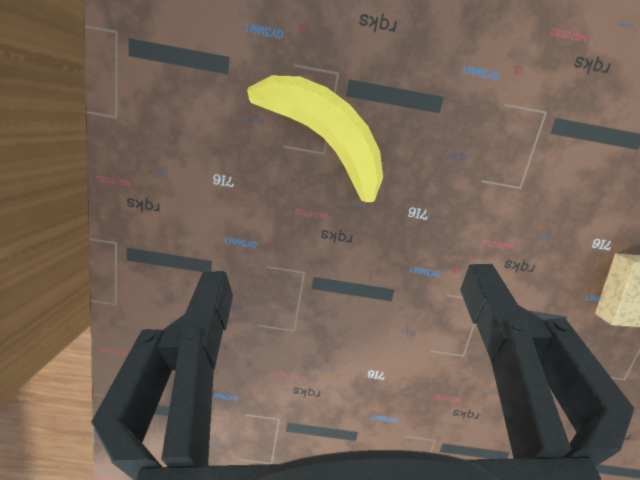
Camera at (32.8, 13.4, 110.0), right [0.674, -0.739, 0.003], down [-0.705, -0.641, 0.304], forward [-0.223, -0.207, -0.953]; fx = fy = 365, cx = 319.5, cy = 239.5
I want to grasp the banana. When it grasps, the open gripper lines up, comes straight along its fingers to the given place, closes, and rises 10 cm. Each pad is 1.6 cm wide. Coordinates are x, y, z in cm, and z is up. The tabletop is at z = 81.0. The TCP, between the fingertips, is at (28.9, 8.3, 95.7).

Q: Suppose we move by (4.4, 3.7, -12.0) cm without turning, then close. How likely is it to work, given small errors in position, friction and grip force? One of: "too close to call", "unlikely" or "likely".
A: unlikely

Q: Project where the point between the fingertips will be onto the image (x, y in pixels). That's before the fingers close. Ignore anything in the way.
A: (338, 132)

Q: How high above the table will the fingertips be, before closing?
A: 2.7 cm

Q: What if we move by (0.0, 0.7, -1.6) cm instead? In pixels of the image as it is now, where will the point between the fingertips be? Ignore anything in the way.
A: (333, 257)

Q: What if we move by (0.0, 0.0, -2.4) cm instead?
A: (343, 260)

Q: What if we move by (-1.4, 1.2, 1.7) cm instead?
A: (303, 304)

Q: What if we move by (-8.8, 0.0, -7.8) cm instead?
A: (250, 320)

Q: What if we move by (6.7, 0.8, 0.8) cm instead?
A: (460, 150)

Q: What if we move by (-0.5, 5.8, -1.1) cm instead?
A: (238, 192)

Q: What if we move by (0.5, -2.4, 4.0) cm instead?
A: (418, 365)

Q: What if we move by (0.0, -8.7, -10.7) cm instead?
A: (419, 293)
